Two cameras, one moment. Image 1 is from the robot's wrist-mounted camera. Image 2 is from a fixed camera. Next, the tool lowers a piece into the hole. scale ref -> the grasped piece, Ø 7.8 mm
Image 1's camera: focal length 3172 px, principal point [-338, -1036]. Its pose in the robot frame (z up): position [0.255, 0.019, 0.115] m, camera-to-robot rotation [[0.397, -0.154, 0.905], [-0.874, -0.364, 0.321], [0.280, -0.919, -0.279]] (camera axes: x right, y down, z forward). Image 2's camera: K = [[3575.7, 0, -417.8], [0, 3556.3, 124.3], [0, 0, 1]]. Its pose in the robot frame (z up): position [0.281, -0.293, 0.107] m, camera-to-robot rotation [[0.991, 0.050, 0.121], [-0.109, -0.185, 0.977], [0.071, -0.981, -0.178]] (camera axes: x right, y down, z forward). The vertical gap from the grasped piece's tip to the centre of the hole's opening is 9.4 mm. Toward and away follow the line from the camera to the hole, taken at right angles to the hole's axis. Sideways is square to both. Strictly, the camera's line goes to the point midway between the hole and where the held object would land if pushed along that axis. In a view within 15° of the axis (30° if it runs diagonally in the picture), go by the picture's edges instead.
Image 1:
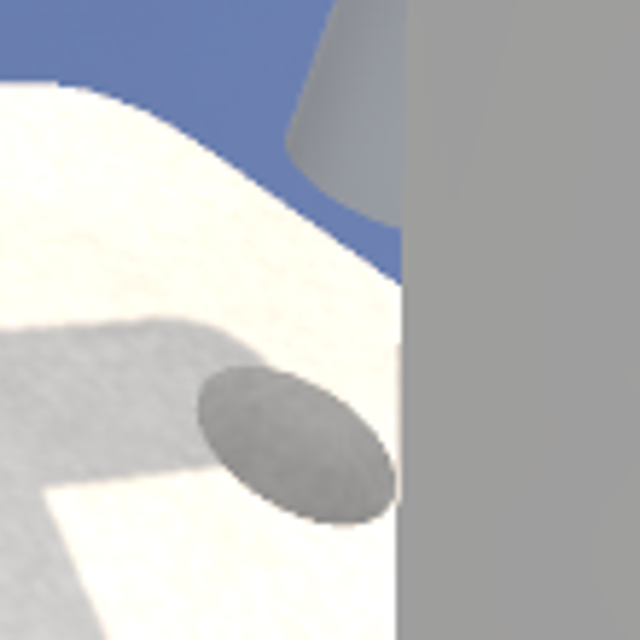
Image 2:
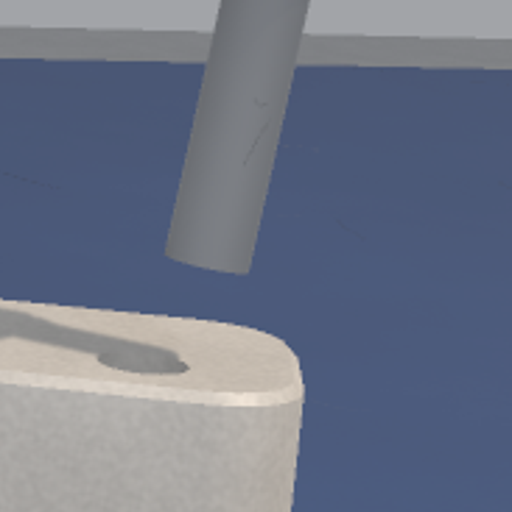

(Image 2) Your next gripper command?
Swing the piece's top 6 degrees to the left and 4 degrees nearer to the camera, pivoting on its leading end. Shift the piece 4.8 mm to the left and 2.6 mm nearer to the camera. Then push it straight in.
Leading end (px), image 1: [375, 176]
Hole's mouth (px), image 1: [296, 443]
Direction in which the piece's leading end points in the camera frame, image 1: [-0.29, 0.95, 0.15]
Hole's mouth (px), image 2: [143, 363]
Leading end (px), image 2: [206, 263]
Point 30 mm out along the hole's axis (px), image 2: [175, 41]
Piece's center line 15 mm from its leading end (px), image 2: [242, 104]
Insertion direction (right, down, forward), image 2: [-0.07, 0.98, 0.18]
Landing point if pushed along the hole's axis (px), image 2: [196, 362]
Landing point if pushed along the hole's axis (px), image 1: [299, 358]
